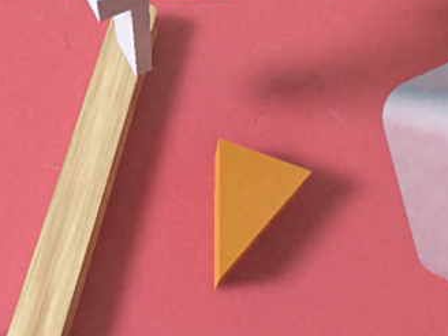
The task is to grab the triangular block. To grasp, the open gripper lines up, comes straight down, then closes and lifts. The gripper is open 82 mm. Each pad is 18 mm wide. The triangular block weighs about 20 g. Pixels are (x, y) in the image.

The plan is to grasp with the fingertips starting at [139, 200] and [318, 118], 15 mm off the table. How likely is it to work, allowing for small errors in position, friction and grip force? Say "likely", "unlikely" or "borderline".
borderline
